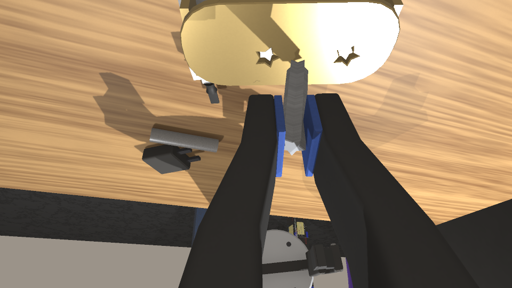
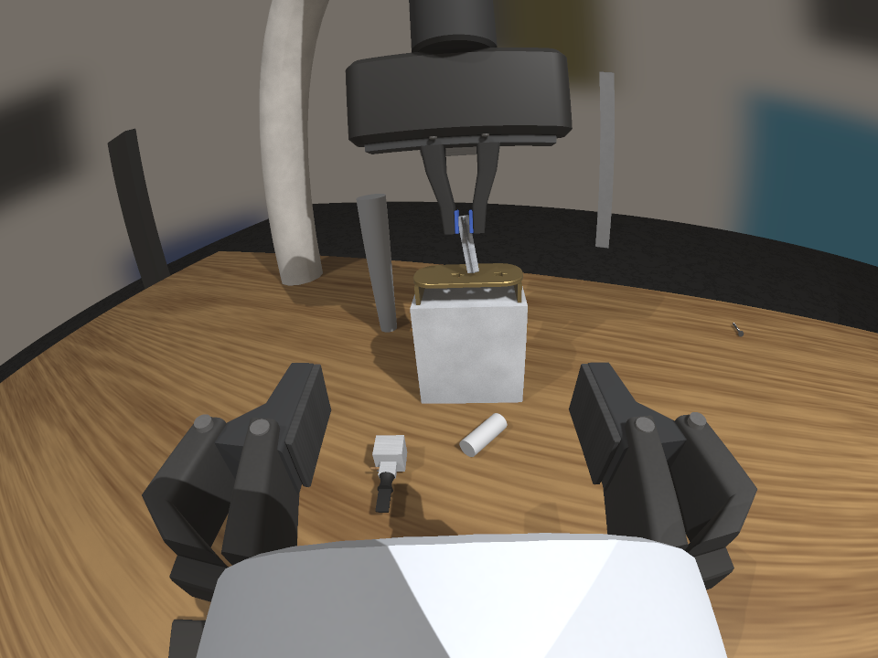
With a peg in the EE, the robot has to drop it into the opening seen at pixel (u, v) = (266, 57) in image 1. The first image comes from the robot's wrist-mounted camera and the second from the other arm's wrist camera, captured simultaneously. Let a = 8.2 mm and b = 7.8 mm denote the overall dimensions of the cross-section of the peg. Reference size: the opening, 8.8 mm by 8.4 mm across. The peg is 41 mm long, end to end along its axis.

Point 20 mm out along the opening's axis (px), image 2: (455, 248)
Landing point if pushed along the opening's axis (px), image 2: (473, 275)
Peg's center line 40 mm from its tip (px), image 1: (292, 145)
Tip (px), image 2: (473, 272)
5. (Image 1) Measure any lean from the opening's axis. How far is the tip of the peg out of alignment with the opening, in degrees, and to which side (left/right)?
7 degrees, right
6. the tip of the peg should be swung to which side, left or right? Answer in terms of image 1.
left
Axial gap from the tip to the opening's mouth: 2.9 mm
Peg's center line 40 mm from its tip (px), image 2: (462, 216)
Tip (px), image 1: (297, 67)
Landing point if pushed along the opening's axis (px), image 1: (296, 61)
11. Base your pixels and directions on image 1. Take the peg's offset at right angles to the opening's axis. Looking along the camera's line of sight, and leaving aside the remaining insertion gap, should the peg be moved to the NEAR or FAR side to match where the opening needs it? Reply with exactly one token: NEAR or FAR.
NEAR
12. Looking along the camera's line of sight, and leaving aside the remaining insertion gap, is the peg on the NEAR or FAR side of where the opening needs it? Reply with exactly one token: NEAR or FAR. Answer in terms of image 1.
FAR
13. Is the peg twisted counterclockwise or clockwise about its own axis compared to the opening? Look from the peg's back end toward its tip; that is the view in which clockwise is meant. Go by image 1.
Clockwise
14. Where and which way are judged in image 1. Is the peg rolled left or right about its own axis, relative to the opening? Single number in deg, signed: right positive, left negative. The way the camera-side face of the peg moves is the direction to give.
14
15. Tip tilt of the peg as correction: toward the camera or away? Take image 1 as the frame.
As correction, the tip should be tilted 9° toward the camera.
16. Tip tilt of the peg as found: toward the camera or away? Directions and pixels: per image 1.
As found, the tip is tilted 9° away from the camera.
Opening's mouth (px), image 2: (457, 275)
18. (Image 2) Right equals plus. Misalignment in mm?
11.7 mm
